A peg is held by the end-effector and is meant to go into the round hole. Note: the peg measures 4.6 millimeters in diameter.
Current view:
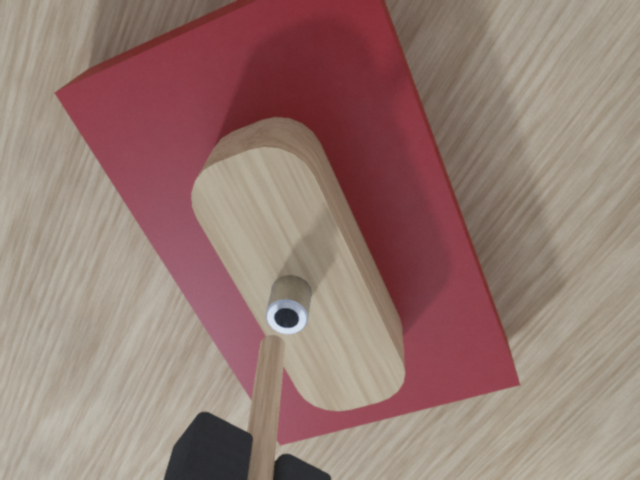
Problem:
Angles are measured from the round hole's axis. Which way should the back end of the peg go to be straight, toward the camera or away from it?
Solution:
Away from the camera, by 6°.

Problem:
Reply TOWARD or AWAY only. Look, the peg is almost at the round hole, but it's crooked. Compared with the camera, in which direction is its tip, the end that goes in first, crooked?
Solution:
AWAY

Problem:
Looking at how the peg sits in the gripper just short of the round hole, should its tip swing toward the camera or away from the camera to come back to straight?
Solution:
Its tip should swing 6° toward the camera.

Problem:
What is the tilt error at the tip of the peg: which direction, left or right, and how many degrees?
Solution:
Left, 3°

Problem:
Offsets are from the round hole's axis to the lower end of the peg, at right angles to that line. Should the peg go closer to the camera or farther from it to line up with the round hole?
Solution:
Closer

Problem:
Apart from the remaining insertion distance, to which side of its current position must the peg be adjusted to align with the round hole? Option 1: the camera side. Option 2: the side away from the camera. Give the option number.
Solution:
1

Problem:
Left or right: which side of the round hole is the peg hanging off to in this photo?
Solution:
left

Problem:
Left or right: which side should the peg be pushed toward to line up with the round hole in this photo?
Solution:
right
